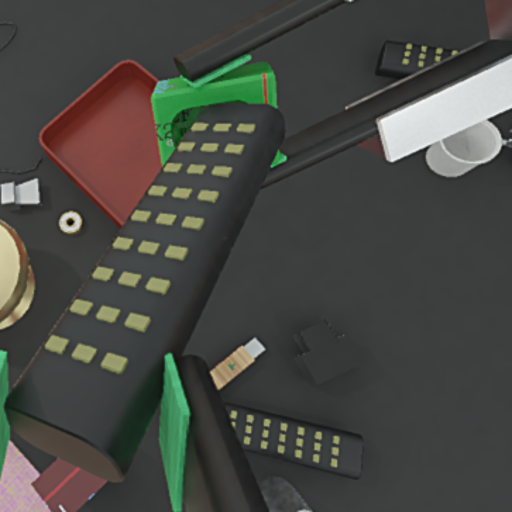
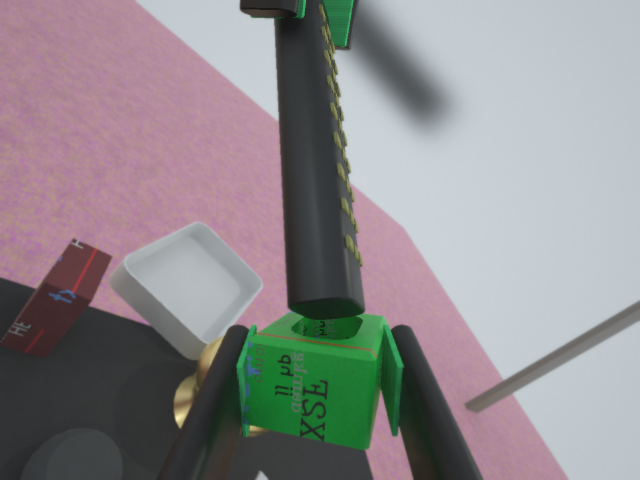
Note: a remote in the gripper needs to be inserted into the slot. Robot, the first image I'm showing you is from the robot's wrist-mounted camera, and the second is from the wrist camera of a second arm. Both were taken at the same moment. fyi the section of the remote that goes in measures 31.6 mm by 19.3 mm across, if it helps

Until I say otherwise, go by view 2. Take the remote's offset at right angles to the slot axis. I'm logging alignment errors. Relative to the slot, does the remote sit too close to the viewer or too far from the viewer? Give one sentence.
It sits too close to the viewer.

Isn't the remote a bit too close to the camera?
Yes

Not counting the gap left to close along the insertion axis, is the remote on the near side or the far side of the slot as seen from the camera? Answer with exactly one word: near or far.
near

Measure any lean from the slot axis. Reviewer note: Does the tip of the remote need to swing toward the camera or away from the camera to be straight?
The tip needs to swing 24° away from the camera.

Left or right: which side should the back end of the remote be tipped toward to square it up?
Right

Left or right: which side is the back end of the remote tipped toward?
Left

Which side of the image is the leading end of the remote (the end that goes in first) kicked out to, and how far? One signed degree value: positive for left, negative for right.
-9°
